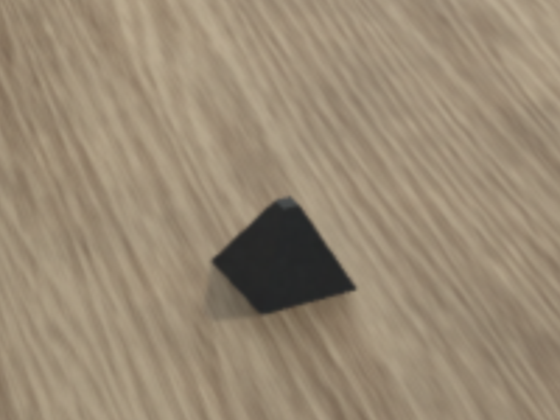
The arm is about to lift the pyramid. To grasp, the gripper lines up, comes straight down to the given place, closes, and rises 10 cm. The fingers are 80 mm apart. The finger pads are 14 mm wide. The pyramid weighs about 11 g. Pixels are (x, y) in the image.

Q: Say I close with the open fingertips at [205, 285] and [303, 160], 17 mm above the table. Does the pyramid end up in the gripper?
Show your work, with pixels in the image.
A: Way in: clear.
The fingers overlap it by 10 mm from their tips.
They meet a corner or a slope.
That's too steep for friction to hold.
Answer: No
